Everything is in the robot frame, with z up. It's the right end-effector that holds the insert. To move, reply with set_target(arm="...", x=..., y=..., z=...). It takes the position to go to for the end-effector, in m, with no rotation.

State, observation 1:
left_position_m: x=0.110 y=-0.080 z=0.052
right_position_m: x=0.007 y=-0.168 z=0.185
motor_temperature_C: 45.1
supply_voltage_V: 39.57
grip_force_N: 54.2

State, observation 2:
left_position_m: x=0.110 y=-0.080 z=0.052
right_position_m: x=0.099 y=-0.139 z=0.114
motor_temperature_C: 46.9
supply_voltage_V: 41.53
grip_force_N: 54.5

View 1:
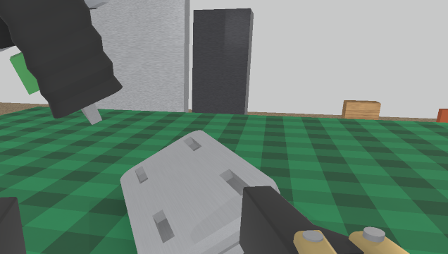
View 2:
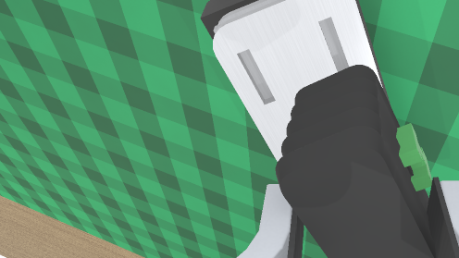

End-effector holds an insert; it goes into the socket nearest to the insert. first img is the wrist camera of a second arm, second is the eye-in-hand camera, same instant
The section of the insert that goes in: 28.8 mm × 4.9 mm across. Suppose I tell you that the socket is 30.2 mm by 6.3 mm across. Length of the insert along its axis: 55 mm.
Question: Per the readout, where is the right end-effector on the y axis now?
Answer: -0.139 m
